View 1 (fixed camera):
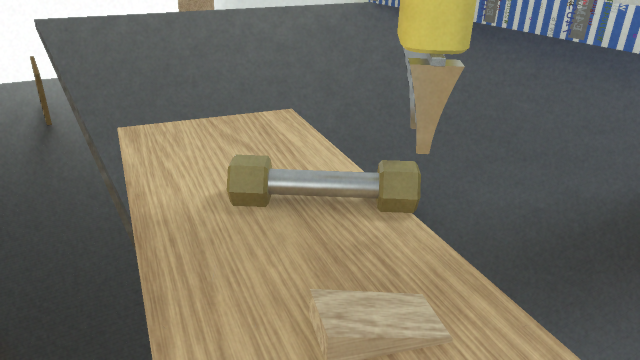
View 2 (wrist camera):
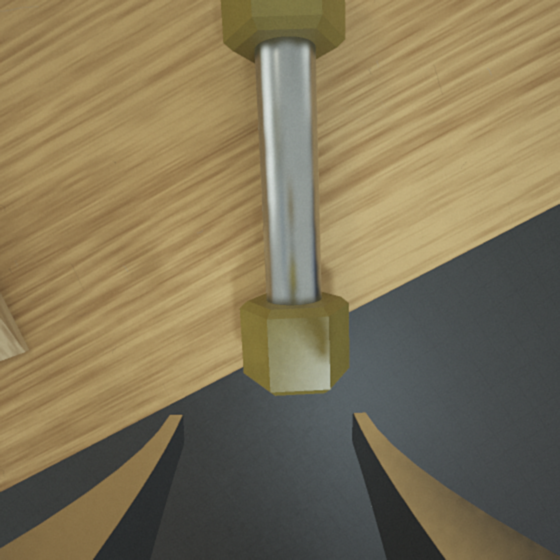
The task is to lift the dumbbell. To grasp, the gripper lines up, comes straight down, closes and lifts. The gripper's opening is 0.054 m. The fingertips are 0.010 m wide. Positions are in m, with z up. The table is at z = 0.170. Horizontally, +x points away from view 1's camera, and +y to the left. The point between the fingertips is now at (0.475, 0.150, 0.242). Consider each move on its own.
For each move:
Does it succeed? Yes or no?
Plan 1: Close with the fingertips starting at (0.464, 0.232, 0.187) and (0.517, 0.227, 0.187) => Yes
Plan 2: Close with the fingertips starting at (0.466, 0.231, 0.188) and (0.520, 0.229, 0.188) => Yes
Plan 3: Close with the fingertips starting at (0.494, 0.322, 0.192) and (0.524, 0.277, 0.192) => No
